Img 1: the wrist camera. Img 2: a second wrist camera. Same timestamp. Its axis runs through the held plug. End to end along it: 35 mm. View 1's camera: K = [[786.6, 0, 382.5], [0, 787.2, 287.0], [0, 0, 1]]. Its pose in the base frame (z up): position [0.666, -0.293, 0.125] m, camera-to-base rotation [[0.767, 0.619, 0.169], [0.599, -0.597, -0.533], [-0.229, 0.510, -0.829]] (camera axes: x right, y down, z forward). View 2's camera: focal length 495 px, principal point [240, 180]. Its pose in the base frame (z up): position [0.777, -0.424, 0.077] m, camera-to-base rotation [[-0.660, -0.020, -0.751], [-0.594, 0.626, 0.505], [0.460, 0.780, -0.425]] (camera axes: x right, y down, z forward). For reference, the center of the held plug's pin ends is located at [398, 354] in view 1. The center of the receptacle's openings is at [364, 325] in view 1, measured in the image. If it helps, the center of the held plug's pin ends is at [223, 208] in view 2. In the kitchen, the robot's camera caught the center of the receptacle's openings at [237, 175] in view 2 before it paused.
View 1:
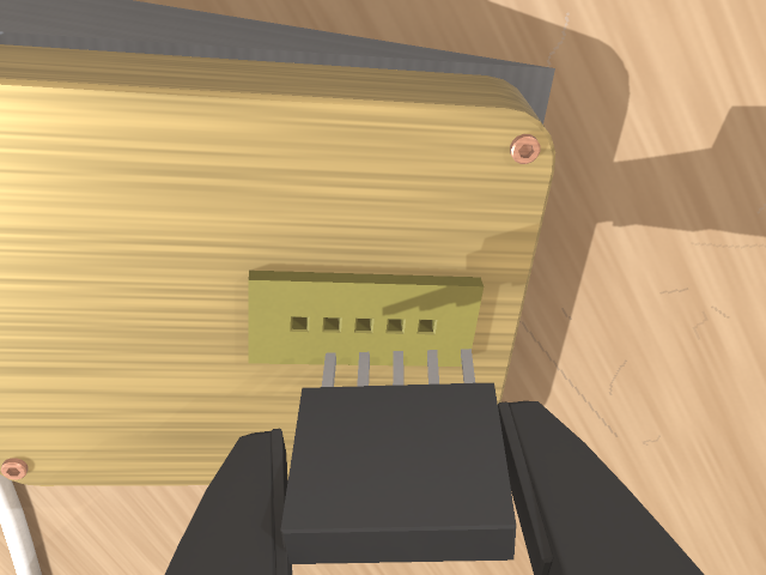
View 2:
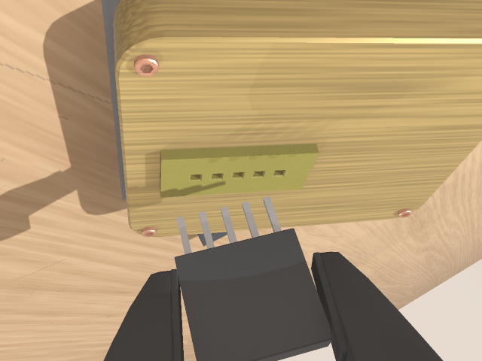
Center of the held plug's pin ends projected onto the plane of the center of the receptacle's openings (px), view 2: [219, 178]
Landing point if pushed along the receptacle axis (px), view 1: [392, 322]
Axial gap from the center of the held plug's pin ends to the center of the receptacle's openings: 8.2 mm
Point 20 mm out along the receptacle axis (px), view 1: [374, 411]
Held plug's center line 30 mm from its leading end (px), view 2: [260, 336]
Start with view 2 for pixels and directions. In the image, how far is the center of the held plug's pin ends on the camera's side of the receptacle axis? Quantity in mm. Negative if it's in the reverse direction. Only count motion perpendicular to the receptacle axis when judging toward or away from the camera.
0.3
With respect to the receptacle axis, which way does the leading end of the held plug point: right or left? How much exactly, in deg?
Left, 6°
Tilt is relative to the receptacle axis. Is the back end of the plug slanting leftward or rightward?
It slants rightward.
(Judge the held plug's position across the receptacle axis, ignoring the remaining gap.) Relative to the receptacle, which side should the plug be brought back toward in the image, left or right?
Right
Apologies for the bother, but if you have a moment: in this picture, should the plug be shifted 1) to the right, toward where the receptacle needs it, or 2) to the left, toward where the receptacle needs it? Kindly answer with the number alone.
1
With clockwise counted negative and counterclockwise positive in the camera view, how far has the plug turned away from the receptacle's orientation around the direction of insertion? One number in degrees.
+8°
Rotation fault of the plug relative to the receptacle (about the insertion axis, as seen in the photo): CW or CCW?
CCW
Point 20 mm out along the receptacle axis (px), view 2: [252, 252]
